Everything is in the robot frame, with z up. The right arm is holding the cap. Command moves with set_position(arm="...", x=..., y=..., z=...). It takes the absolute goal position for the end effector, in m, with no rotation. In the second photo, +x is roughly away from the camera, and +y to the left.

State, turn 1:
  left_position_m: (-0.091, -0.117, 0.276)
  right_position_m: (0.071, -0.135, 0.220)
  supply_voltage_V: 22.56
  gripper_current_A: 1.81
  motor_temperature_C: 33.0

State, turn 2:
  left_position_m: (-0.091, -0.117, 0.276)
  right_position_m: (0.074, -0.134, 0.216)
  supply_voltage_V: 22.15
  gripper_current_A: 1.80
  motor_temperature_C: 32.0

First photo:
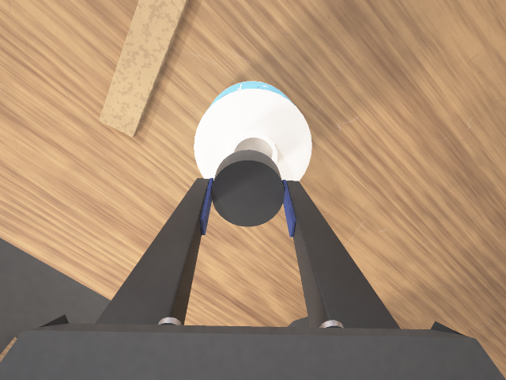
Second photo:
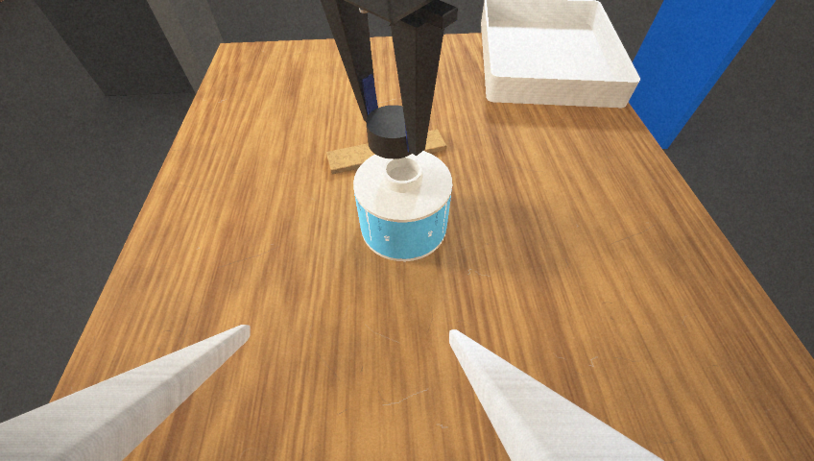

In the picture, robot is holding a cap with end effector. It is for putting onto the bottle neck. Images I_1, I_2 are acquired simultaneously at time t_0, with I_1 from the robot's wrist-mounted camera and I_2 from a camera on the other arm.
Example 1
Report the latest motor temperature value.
32.0 C
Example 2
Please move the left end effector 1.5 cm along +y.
set_position(arm="left", x=-0.091, y=-0.102, z=0.276)
